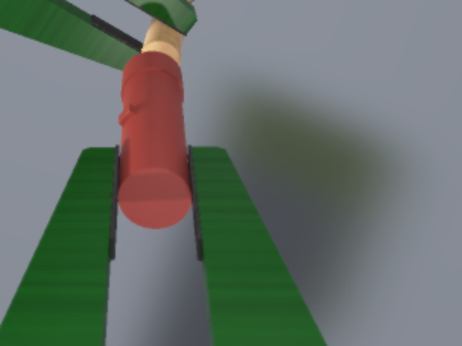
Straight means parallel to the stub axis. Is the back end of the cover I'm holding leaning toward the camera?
No.
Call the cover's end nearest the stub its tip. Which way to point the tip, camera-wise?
Away from the camera.
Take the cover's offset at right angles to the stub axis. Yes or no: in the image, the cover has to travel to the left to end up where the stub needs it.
No
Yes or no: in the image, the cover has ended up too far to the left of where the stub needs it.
Yes
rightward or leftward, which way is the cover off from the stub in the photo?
leftward
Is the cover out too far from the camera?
No
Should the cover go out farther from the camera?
Yes
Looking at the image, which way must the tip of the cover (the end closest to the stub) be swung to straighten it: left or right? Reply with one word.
right
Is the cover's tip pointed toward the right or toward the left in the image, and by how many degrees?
Toward the left, 7.2°
